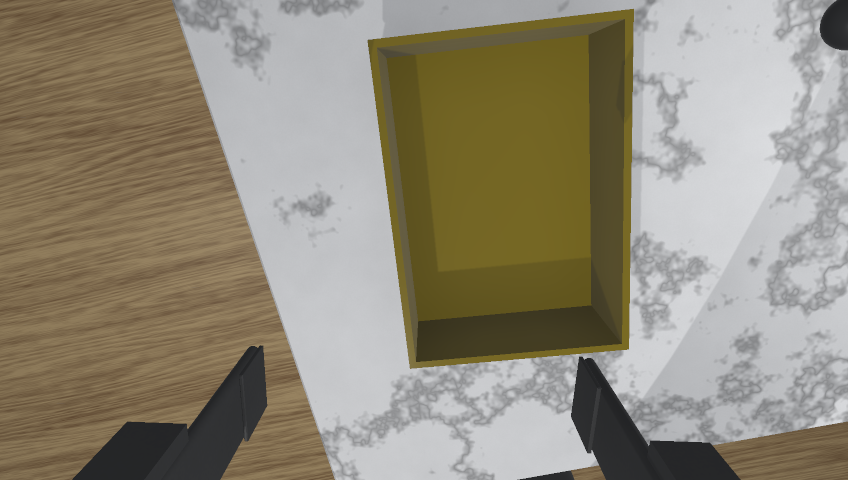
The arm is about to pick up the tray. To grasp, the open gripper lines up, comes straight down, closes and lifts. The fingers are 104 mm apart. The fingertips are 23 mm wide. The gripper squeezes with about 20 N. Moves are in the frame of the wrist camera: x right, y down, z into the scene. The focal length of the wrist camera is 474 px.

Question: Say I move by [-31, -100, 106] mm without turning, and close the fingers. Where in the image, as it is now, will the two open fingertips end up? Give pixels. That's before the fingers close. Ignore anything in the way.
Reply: [273, 143] and [459, 149]

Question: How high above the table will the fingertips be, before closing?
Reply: 31 mm

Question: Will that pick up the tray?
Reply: Yes.

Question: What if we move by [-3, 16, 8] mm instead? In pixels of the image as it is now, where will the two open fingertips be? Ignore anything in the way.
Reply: [265, 414] and [560, 425]

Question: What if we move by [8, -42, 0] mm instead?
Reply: [289, 249] and [598, 260]
